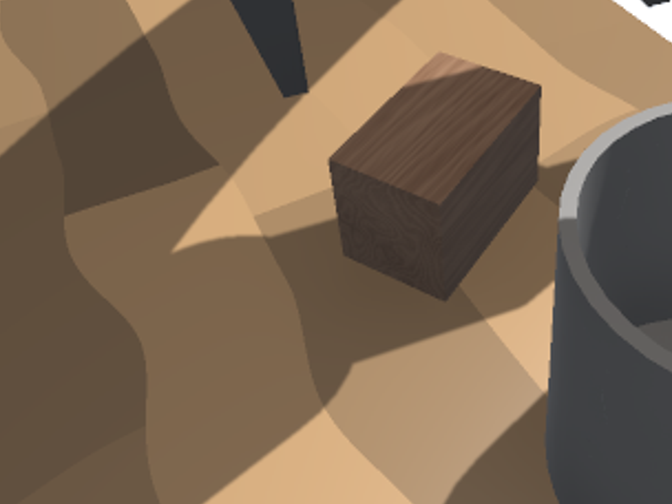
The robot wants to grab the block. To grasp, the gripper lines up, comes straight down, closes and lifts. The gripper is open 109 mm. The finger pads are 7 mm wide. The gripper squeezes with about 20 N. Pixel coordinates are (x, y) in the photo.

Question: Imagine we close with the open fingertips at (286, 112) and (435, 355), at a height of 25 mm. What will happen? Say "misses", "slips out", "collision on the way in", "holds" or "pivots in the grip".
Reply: slips out
